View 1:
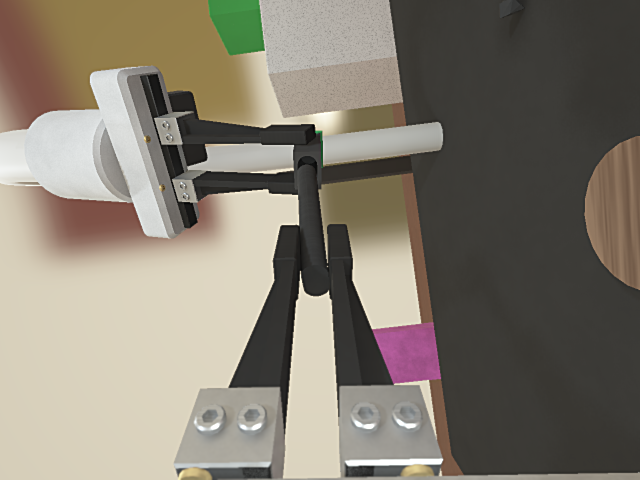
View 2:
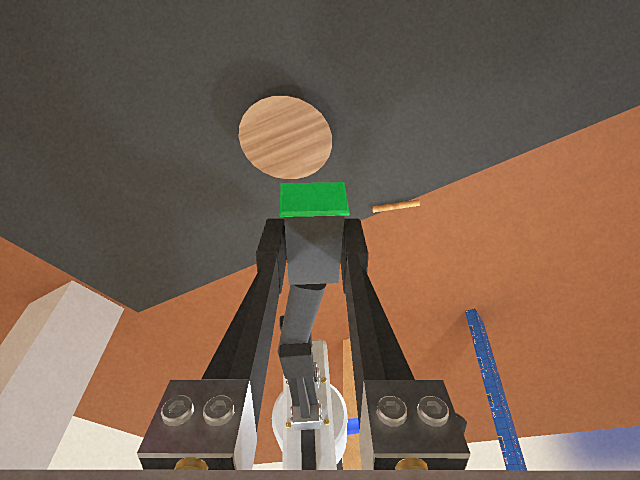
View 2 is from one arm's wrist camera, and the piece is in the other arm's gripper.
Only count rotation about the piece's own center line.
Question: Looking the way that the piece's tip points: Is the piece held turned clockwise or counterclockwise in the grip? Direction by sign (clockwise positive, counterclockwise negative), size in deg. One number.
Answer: -5.9

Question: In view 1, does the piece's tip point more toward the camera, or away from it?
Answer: away

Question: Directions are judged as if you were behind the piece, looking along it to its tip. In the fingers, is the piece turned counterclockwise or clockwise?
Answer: counterclockwise

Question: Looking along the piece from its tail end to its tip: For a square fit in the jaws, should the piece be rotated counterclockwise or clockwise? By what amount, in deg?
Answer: clockwise, 5.9°

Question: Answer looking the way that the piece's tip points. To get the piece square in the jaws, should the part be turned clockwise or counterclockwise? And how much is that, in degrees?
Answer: clockwise, 5.9°
